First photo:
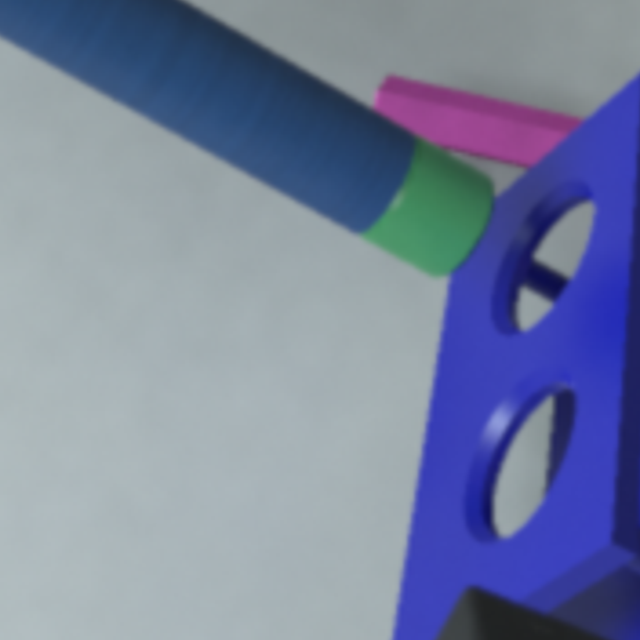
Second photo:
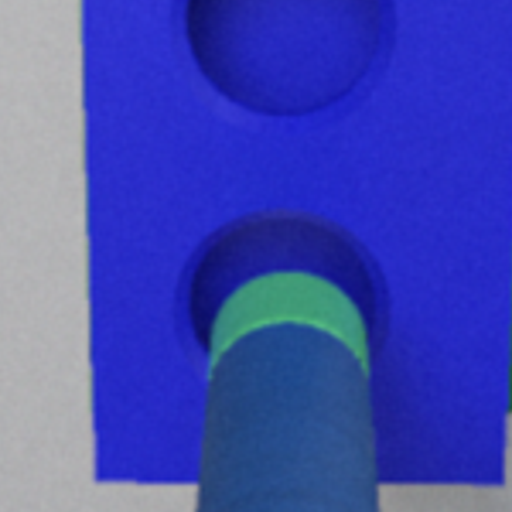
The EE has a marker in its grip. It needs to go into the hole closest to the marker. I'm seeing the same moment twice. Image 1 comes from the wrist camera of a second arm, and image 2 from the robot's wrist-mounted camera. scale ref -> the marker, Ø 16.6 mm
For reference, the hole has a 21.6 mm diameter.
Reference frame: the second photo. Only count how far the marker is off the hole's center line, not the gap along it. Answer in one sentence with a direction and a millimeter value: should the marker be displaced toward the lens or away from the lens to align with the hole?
It should be displaced 1.8 mm away from the lens.
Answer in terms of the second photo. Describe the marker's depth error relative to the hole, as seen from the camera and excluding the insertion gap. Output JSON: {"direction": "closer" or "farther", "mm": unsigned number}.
{"direction": "closer", "mm": 1.8}
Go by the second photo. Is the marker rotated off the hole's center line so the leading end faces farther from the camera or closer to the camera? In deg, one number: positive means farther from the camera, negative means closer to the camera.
0
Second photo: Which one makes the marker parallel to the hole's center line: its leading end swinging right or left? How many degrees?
0°
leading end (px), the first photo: (465, 228)
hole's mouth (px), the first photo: (541, 256)
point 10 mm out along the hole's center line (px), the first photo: (485, 225)
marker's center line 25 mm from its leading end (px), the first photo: (319, 146)
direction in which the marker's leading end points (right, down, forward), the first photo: [0.83, 0.50, 0.26]
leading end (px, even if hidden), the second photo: (288, 340)
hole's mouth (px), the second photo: (281, 311)
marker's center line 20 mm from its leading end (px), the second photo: (288, 421)
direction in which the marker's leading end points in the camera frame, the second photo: [0.00, -0.30, 0.95]
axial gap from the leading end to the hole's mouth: 12.6 mm
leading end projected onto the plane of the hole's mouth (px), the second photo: (288, 297)
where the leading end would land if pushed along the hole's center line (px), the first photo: (536, 268)
